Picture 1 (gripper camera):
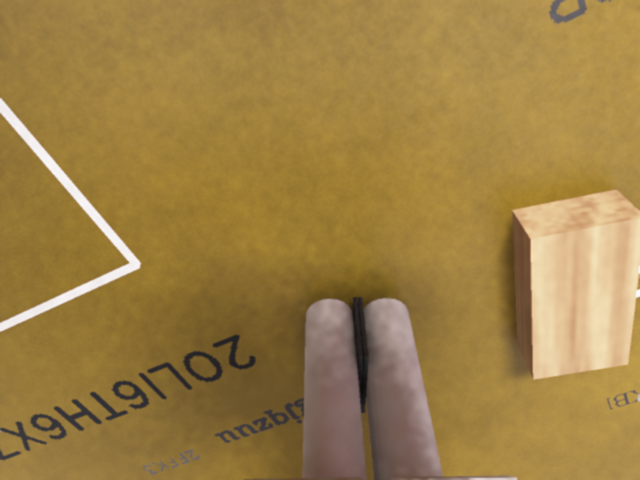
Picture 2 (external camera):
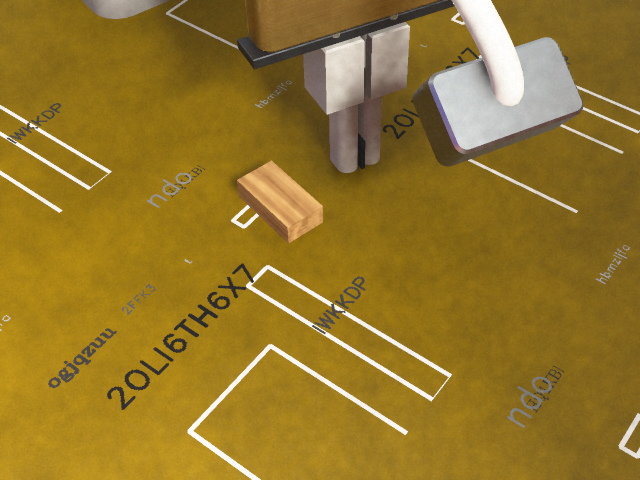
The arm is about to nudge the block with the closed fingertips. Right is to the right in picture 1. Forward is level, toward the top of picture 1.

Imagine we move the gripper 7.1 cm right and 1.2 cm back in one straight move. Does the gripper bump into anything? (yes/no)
yes

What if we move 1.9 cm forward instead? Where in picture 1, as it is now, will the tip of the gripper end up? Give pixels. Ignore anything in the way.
(359, 269)

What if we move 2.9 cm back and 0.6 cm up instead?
(354, 410)
